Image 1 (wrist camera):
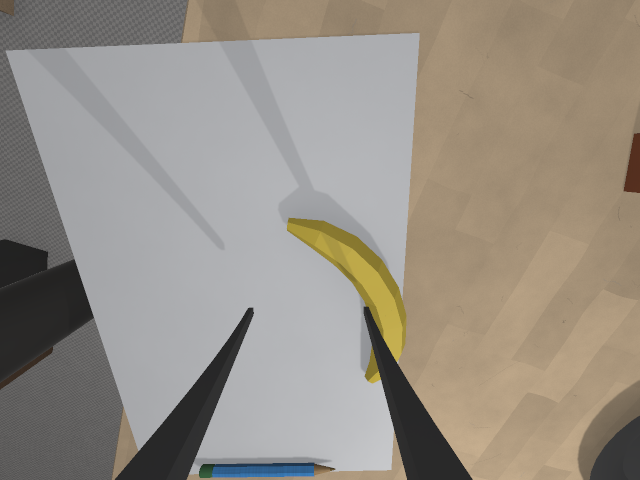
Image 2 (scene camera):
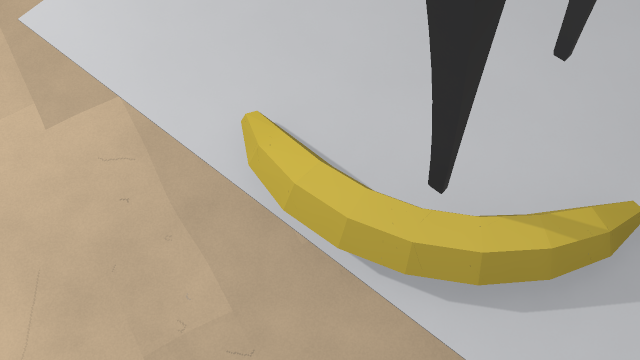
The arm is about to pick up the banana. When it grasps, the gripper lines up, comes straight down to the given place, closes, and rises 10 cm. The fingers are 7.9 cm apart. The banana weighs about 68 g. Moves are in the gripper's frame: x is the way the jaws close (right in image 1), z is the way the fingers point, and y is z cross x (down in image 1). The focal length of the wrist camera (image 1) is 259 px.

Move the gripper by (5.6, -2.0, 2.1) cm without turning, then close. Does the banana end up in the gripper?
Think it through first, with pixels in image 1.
Open fingertips: (330, 271) and (433, 270)
Their height above the table: 0.7 cm
Way in: clear.
The fingers overlap it by 1.7 cm from their tips.
Width at the pads: 3.4 cm
Once gripped, the pads press on it about 10° from head-on.
Weight: about 68 g
Center of mass: (369, 298), 2.2 cm horizontally from the middle of where it's gripped
The pads can hold that.
Answer: Yes.
